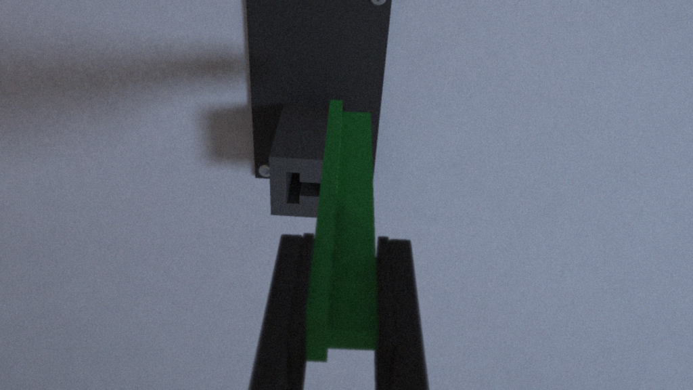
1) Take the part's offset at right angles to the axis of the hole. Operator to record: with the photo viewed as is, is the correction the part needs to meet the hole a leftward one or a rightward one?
Leftward
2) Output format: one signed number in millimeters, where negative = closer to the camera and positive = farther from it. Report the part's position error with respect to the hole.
-37
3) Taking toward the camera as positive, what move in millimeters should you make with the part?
-37 mm
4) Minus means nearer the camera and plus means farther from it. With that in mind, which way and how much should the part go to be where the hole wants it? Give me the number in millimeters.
+37 mm
